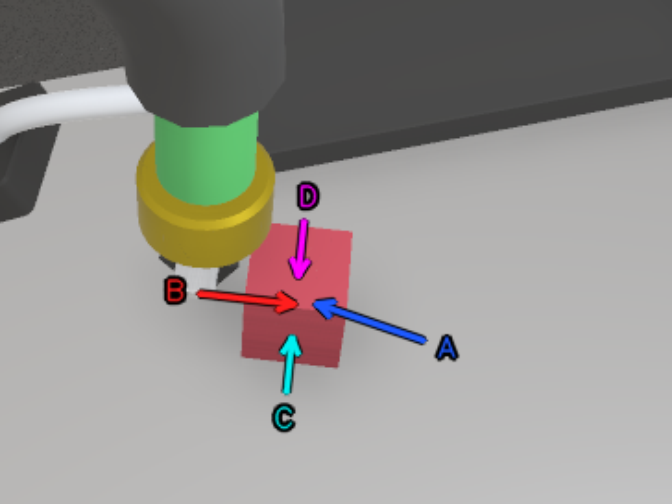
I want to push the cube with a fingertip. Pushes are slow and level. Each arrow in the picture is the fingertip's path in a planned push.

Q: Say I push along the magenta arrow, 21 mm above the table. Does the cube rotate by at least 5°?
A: No.

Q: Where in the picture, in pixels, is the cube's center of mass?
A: [296, 294]

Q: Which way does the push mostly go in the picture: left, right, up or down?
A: down
